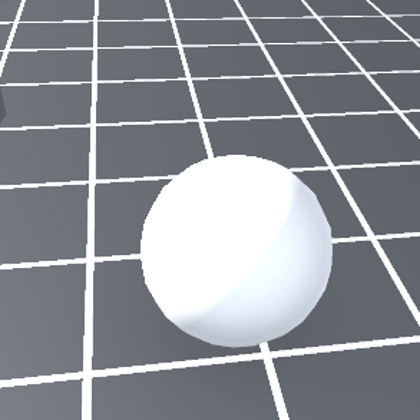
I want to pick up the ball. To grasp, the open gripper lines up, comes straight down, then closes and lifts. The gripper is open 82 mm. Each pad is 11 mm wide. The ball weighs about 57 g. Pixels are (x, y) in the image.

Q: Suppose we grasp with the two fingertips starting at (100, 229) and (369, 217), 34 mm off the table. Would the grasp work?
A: Yes.
